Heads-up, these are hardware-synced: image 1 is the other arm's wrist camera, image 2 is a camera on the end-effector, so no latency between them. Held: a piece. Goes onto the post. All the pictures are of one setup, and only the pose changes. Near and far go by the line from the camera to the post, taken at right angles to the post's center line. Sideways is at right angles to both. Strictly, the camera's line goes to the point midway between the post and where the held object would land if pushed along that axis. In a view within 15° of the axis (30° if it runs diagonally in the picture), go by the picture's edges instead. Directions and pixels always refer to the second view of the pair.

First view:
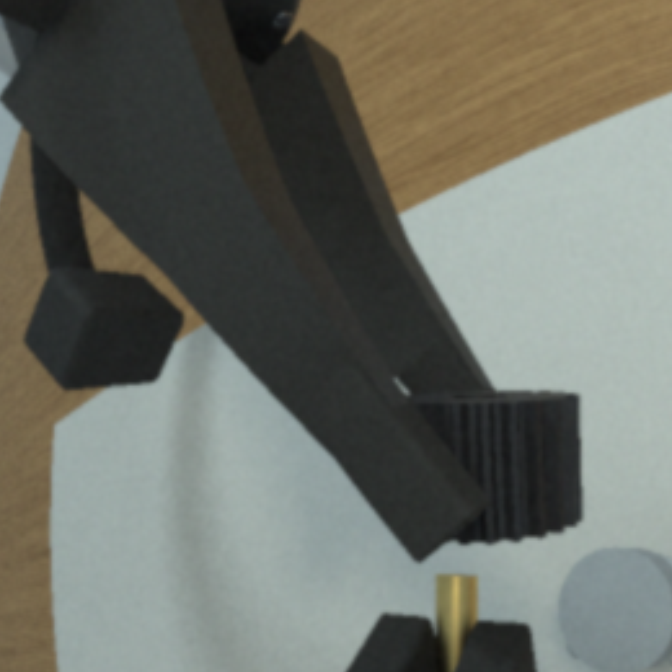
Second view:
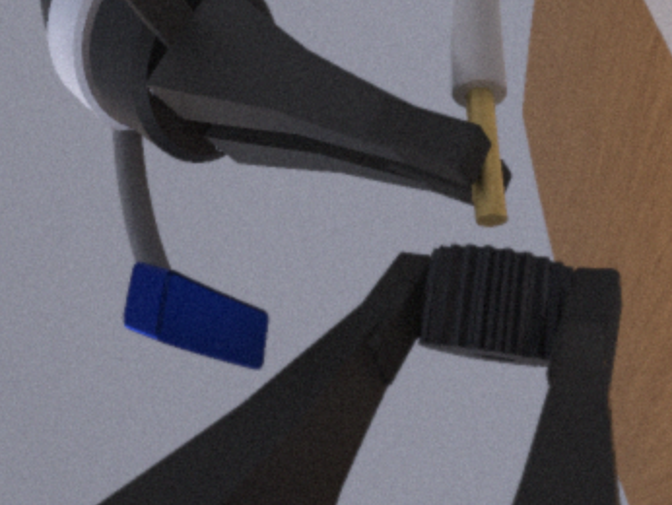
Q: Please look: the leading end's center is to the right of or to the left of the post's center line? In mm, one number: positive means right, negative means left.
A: 1

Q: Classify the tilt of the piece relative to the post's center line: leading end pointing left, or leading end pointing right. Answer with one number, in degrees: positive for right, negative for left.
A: 15.2

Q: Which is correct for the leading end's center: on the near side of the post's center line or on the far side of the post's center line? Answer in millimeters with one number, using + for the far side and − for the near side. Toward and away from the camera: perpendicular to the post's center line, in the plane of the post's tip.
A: 4
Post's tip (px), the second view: (491, 220)

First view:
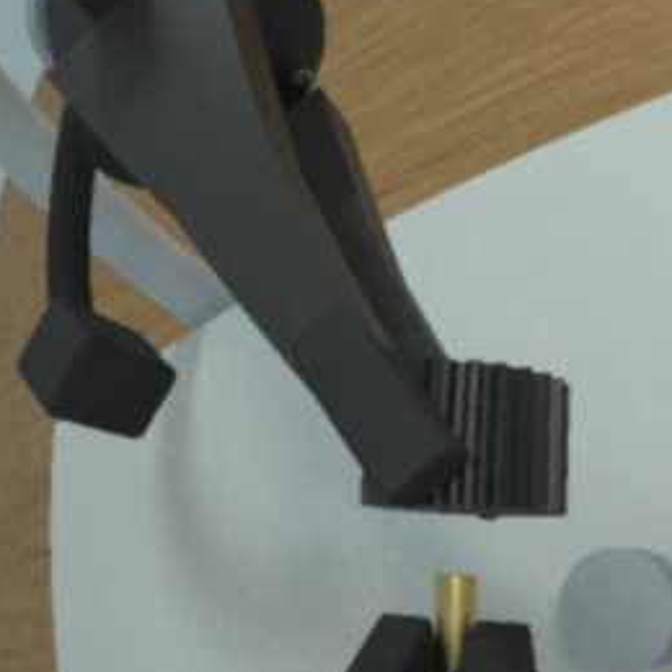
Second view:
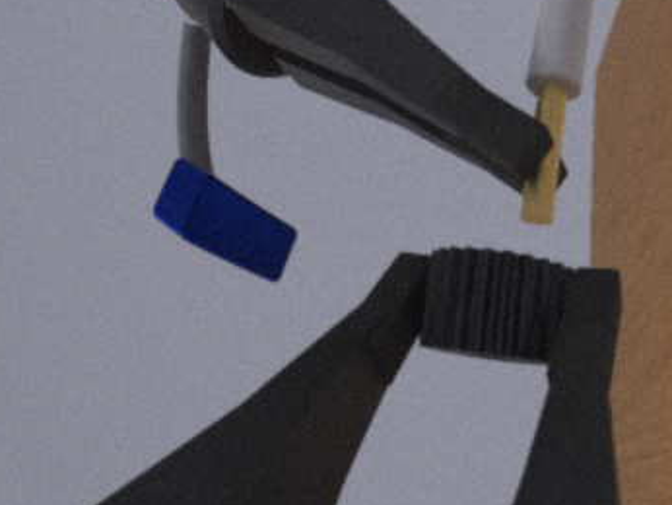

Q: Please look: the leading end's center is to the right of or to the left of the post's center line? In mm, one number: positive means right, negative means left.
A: -6

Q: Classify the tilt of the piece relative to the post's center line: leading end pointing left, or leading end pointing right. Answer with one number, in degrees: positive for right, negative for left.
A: 0.0

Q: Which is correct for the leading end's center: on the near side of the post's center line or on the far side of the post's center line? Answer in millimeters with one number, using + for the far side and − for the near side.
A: 5
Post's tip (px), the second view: (536, 220)

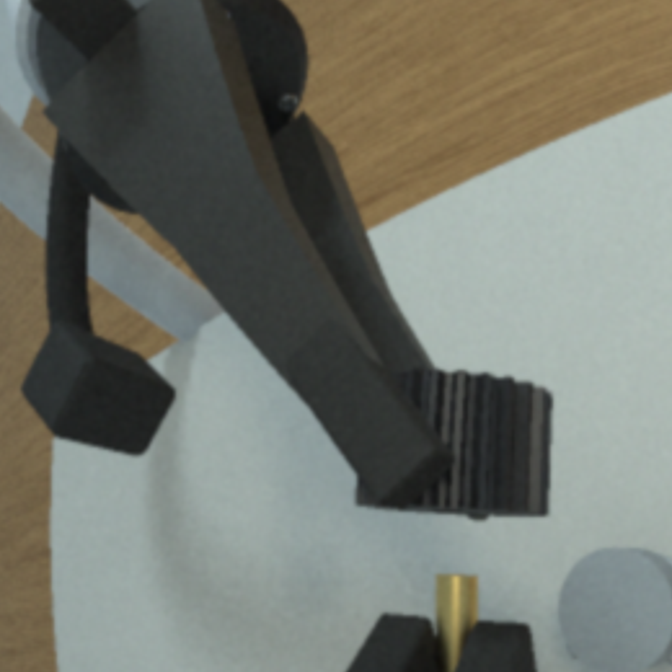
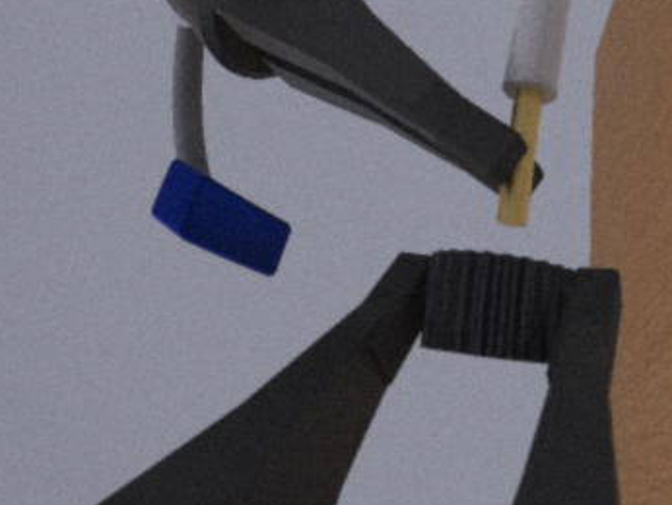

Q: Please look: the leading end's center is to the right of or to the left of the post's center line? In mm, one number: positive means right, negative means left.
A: 0

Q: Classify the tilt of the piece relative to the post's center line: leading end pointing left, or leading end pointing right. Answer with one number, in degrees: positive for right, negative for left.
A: 0.1

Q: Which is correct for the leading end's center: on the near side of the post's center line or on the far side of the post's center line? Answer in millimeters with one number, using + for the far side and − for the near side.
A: -1
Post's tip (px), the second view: (511, 223)

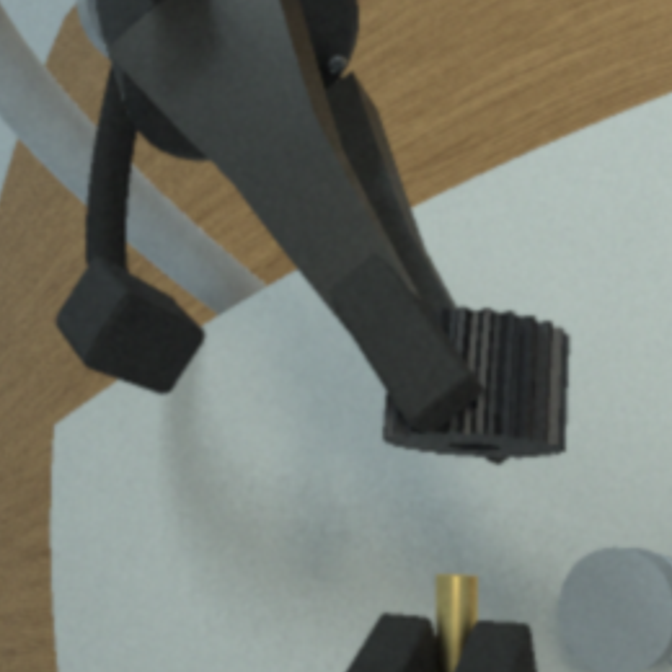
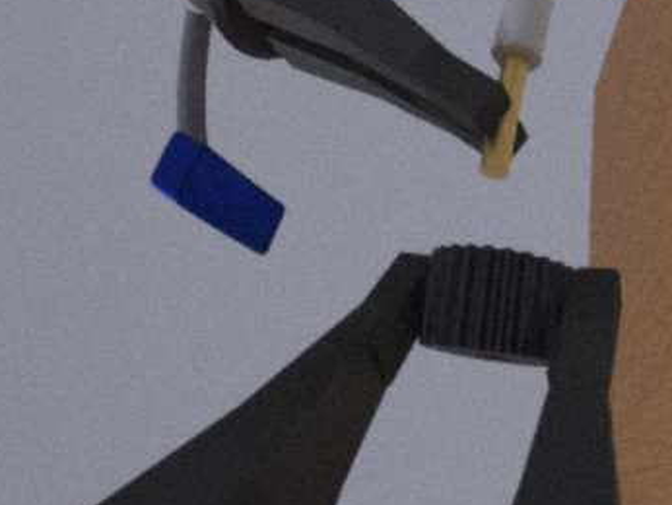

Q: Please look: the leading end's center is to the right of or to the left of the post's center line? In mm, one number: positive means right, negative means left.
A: 6

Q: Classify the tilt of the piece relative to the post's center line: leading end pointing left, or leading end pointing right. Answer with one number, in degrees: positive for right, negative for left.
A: 0.0
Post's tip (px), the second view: (493, 173)
